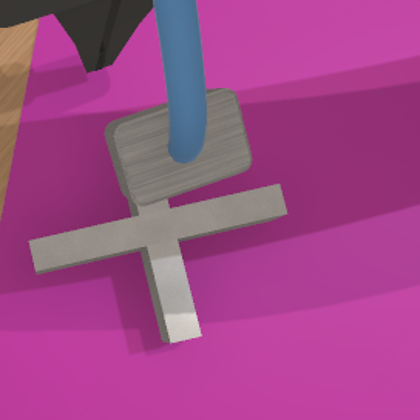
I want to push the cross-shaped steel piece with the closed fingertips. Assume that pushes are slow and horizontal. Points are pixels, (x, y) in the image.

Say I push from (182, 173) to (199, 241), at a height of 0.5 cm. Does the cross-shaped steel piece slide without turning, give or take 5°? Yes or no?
No
